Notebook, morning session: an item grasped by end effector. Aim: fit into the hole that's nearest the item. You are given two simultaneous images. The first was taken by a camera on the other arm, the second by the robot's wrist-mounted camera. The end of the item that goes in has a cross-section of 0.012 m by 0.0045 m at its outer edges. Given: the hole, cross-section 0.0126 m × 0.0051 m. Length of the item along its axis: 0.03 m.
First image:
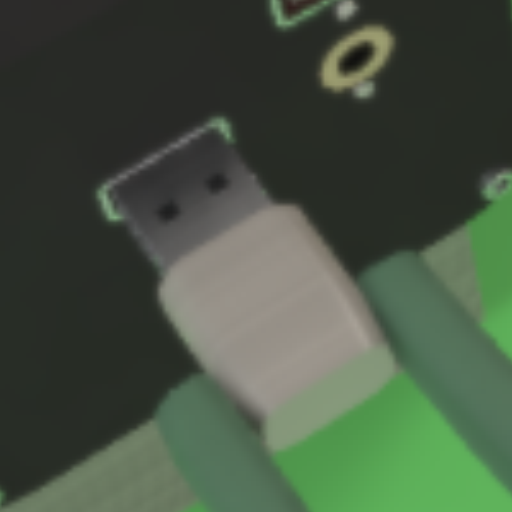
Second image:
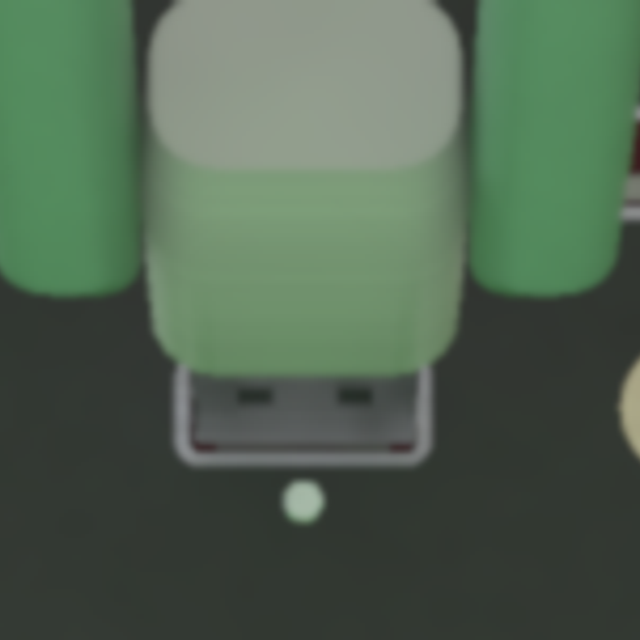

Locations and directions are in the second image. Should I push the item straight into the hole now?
Yes. It's lined up and straight, so guide it straight in.
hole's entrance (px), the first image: [167, 169]
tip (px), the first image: [168, 169]
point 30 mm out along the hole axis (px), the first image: [326, 395]
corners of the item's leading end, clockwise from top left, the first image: [108, 189], [218, 125], [226, 150], [118, 213]
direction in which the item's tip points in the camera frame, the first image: [-0.57, -0.63, 0.52]
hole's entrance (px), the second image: [303, 408]
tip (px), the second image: [305, 405]
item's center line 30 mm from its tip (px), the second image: [305, 84]
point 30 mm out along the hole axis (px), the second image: [302, 88]
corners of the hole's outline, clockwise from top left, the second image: [188, 364], [417, 364], [418, 453], [188, 453]
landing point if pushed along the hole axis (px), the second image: [305, 407]
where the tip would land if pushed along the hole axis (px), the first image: [167, 168]
